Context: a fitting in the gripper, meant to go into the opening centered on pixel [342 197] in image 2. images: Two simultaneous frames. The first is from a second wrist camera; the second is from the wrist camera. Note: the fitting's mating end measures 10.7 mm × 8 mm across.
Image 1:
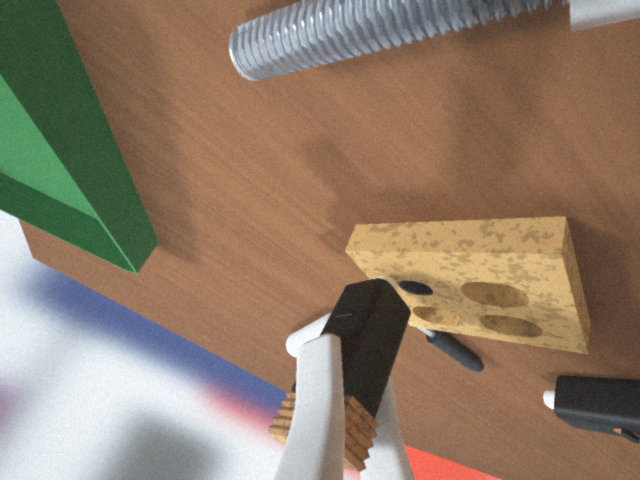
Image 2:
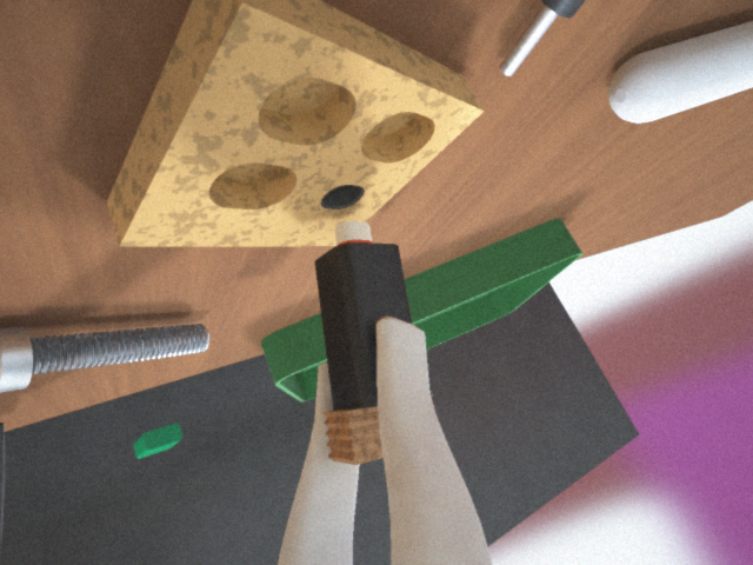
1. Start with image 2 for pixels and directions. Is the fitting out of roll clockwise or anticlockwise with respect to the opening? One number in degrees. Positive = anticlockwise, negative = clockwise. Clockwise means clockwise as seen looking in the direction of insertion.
12
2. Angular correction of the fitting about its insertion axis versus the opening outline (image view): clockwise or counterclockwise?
clockwise
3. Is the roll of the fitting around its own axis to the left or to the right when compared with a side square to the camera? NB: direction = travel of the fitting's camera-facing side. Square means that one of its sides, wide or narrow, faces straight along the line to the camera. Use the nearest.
right
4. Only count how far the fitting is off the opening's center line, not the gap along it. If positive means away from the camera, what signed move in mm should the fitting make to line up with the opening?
-11.4 mm
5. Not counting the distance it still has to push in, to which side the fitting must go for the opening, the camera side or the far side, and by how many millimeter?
To the camera side, 11.4 mm.
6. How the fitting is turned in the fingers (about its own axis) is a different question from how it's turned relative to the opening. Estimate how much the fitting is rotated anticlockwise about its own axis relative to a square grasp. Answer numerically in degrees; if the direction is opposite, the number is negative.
7
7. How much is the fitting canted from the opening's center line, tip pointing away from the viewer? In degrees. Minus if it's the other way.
-4
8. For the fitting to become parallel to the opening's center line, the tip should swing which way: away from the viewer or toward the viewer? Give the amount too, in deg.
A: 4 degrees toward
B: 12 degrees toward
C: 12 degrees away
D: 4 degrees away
D
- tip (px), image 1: (384, 283)
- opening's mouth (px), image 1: (415, 288)
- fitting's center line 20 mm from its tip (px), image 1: (366, 325)
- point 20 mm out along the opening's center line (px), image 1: (400, 337)
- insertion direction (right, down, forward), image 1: [0.39, -0.81, 0.43]
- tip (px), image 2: (351, 226)
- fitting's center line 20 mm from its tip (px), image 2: (361, 293)
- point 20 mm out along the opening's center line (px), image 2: (372, 261)
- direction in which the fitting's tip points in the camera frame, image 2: [-0.15, -0.97, 0.20]
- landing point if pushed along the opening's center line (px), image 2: (347, 216)
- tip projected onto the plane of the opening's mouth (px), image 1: (387, 275)
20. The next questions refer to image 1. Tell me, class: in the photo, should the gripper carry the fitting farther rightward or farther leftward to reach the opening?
It should carry it farther rightward.
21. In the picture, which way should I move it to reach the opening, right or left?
right
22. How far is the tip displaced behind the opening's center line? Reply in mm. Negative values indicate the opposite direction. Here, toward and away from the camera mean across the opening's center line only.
-2.4
